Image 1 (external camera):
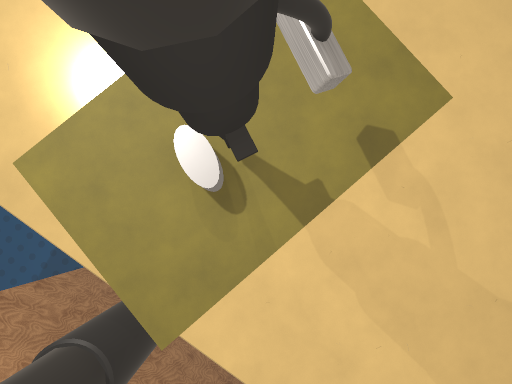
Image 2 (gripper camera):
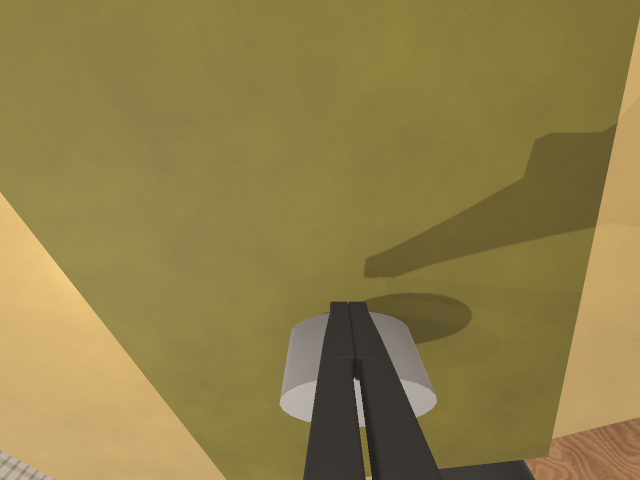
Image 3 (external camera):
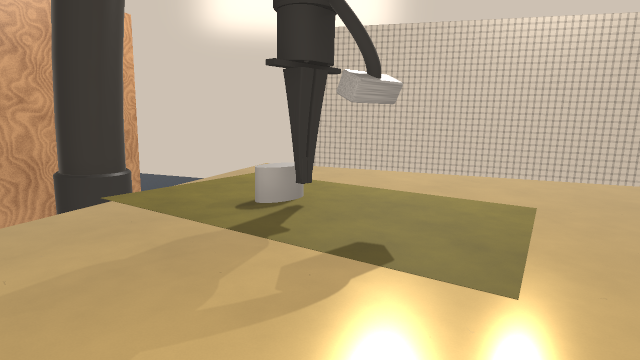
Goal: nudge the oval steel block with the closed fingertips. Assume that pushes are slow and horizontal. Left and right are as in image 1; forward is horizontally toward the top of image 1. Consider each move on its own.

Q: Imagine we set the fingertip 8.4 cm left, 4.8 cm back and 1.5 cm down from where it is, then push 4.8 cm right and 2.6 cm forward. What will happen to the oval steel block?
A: It slides along with almost no turn.

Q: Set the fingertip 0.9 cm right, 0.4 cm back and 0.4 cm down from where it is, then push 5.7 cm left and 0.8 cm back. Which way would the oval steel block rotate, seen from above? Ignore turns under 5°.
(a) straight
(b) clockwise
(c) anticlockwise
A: c

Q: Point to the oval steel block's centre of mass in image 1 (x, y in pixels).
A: (200, 160)
